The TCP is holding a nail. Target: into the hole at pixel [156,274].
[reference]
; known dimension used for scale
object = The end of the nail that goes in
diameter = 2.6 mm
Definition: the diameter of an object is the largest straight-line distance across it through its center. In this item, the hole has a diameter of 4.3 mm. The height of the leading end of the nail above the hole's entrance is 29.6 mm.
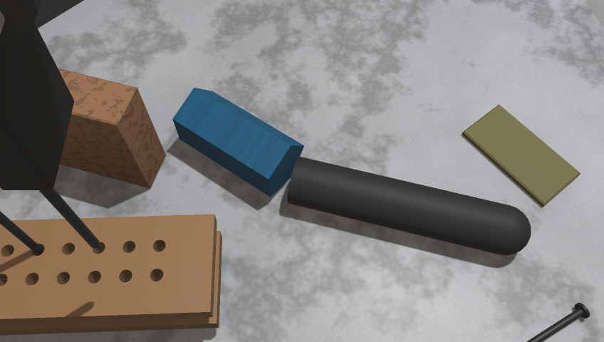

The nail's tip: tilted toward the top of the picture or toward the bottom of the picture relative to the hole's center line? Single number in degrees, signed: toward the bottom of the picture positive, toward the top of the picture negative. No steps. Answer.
0
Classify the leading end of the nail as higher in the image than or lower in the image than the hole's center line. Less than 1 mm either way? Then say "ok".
lower
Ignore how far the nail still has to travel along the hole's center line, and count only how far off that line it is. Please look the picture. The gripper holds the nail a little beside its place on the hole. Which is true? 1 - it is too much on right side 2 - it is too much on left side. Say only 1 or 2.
2
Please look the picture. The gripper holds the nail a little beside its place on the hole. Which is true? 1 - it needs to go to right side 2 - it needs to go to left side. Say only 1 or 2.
1
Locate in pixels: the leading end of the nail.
(99, 248)
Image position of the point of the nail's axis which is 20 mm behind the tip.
(73, 219)
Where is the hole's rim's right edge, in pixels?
(163, 274)
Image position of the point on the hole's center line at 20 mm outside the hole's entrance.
(141, 253)
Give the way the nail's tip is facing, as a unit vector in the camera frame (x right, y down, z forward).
[0.00, 0.48, 0.88]
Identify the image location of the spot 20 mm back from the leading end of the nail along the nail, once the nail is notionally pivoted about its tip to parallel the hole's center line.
(73, 219)
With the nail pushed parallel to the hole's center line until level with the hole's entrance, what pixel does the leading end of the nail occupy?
(128, 281)
